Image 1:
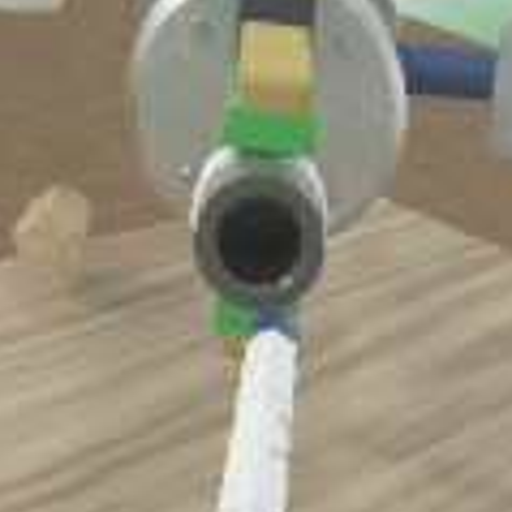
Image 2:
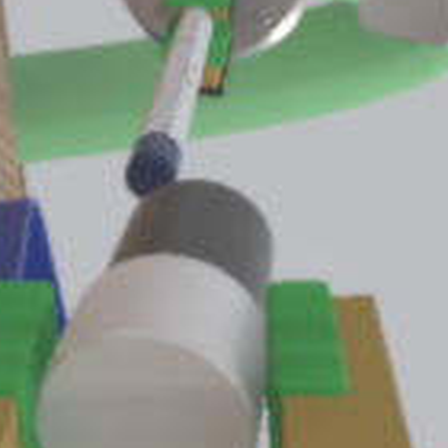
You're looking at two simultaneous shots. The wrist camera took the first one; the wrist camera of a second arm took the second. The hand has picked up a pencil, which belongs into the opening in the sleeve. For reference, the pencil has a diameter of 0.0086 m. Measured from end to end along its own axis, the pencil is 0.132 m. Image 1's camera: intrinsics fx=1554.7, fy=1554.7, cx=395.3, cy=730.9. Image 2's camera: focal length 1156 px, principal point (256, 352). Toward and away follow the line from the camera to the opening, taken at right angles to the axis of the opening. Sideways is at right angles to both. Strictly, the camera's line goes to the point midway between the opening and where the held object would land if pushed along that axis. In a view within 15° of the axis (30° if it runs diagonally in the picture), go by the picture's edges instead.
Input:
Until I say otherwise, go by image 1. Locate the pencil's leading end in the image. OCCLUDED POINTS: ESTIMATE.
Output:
(274, 332)
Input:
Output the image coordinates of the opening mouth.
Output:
(259, 244)
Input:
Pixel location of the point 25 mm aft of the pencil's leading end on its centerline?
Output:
(268, 379)
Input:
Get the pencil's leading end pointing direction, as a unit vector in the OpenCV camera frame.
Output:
[-0.03, -0.50, 0.87]
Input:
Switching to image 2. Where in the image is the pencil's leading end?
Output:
(150, 179)
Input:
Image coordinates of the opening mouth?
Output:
(198, 250)
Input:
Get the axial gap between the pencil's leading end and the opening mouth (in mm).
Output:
19.8
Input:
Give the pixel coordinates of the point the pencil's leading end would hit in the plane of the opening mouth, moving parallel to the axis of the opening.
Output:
(128, 227)
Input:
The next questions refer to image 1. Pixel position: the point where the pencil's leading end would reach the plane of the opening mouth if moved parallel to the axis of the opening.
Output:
(273, 308)
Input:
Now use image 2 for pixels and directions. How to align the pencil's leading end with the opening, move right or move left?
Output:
Right
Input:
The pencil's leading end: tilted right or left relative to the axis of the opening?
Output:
Right
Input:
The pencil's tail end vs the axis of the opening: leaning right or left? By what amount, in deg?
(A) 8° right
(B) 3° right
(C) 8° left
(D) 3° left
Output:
D
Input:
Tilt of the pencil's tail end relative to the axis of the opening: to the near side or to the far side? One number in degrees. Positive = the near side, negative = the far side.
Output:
-3
